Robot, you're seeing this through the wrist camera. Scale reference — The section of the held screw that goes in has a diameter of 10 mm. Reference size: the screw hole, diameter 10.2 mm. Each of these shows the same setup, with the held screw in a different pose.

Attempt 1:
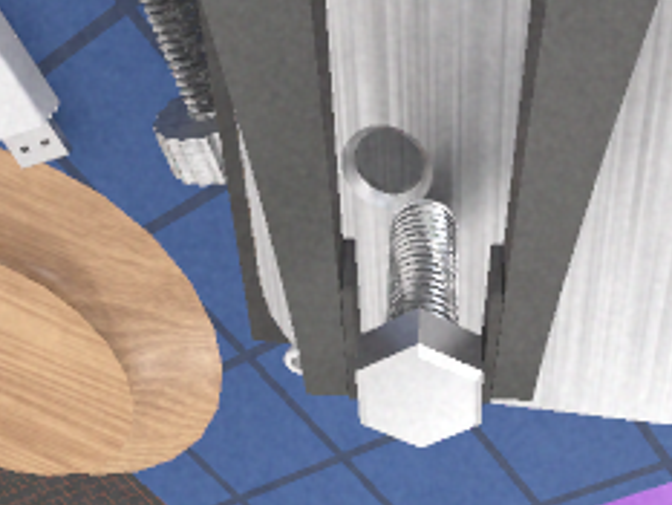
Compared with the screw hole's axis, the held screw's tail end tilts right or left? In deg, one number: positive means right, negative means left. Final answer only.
+10
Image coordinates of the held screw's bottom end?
[423, 226]
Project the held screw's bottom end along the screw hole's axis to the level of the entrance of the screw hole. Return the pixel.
[427, 213]
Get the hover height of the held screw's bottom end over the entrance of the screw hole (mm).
3.2

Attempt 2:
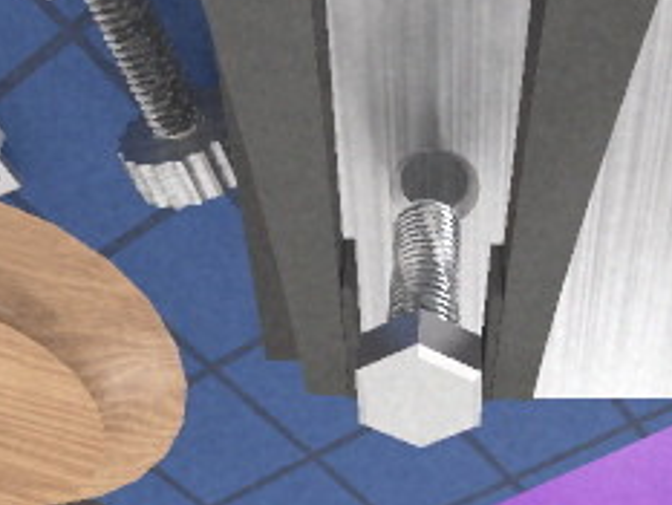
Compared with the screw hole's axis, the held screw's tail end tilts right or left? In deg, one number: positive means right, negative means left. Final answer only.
-1
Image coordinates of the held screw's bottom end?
[427, 226]
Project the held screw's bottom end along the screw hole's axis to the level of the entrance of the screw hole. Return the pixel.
[428, 203]
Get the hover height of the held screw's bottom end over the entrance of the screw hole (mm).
5.7
